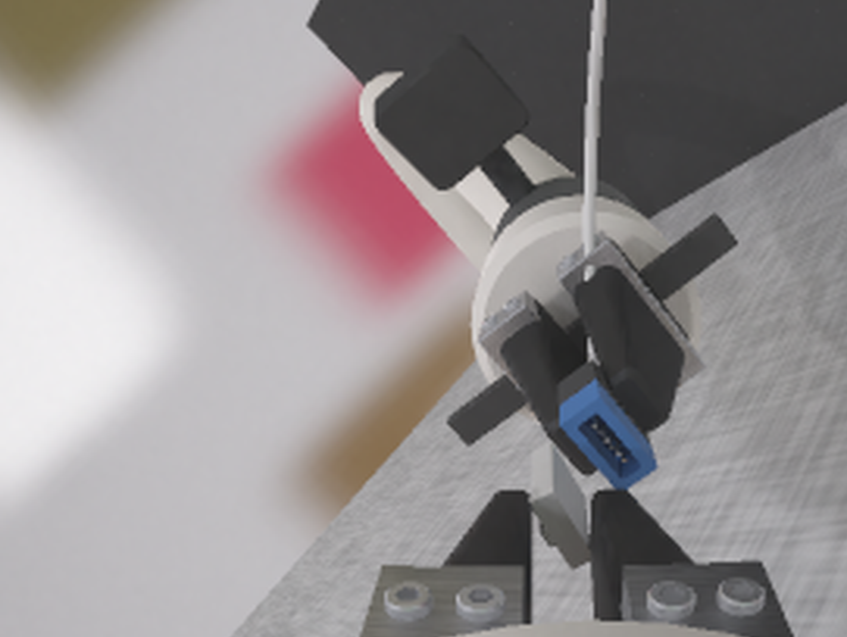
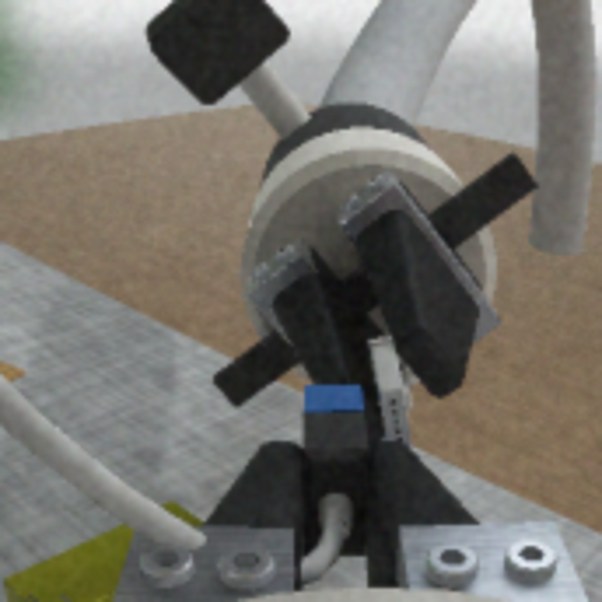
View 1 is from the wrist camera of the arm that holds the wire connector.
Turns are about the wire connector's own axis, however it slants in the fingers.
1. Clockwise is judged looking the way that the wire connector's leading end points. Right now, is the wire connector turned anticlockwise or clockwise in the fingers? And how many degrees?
28 degrees anticlockwise
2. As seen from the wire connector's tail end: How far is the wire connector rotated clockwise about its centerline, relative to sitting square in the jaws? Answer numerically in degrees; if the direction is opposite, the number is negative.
-28
